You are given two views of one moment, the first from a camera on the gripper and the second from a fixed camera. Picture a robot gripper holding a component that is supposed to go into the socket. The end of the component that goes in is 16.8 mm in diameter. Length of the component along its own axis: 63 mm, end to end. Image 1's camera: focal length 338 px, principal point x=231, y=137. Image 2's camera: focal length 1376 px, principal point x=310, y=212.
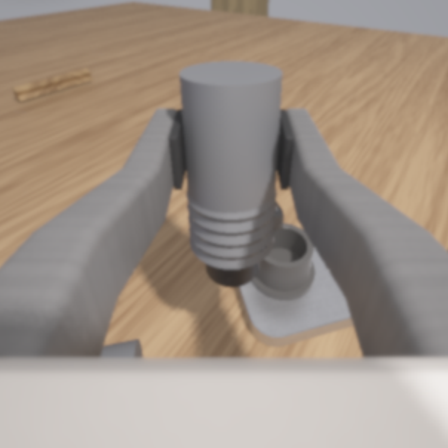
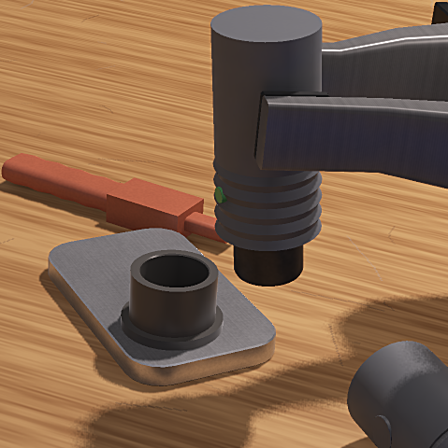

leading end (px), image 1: x=232, y=267
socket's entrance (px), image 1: x=283, y=243
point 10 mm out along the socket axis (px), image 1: x=285, y=223
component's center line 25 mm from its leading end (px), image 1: x=231, y=202
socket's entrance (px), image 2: x=174, y=270
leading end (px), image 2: x=268, y=269
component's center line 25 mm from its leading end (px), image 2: x=267, y=177
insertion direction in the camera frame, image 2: [-0.09, 0.90, 0.43]
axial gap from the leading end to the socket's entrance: 9.7 mm
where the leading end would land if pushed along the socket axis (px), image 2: x=265, y=304
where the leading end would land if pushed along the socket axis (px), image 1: x=232, y=287
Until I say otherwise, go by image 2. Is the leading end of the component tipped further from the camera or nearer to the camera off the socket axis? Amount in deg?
1 degree further
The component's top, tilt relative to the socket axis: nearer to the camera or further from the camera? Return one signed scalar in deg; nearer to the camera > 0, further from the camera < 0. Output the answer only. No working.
+1
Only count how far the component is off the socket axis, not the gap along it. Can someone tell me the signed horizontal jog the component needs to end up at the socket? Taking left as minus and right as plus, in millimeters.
-23.2 mm
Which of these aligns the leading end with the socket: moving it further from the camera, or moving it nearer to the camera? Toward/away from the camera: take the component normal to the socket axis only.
further
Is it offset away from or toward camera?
Toward
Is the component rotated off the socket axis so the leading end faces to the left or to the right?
right
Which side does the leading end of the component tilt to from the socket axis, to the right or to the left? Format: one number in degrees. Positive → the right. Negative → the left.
+5
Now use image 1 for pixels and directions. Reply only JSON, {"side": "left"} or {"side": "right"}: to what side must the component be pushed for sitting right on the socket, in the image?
{"side": "right"}
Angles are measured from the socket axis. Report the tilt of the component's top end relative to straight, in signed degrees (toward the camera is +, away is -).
-5°
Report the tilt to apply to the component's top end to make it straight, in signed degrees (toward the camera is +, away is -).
+5°
